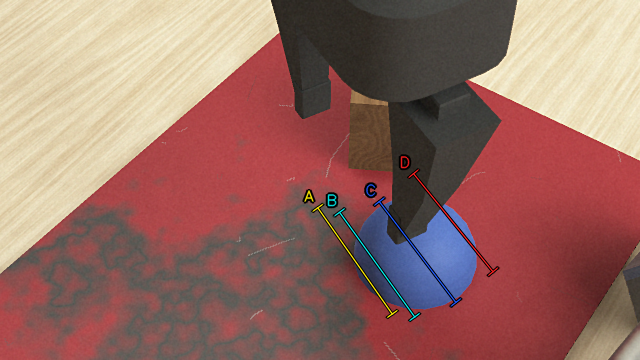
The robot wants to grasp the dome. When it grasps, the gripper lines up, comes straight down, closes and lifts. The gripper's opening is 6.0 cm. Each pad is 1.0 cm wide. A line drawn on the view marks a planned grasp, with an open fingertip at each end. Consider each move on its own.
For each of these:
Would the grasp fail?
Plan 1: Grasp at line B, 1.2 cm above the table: Yes.
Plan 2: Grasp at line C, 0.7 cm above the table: No.
